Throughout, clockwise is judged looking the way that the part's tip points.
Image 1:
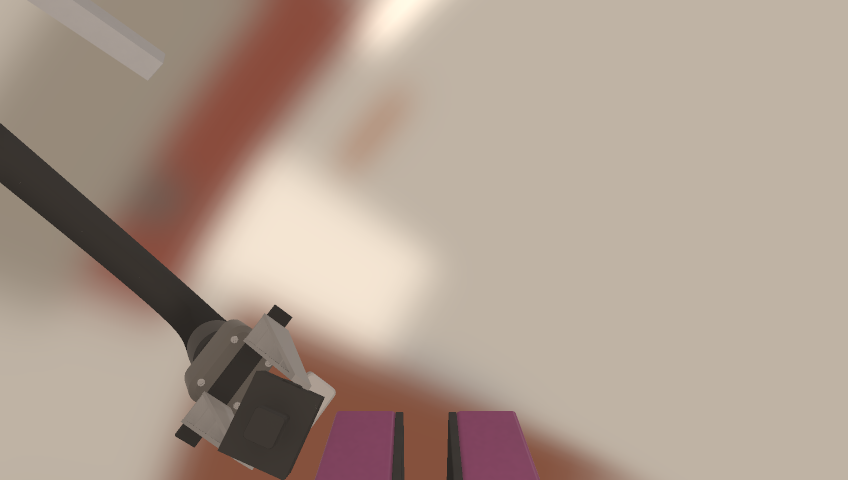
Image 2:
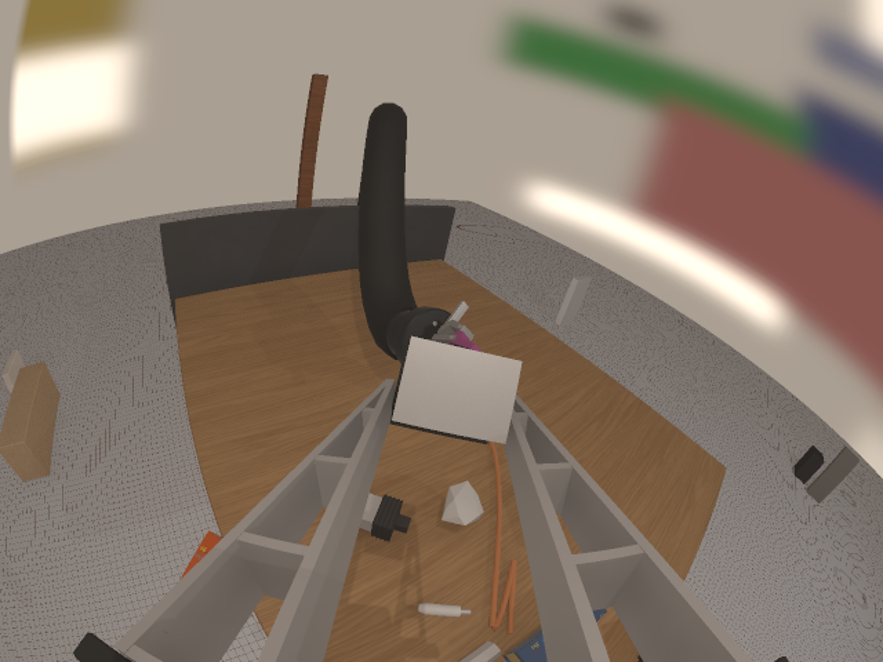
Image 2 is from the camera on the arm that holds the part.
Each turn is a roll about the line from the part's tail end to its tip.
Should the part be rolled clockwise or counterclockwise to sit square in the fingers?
Counterclockwise
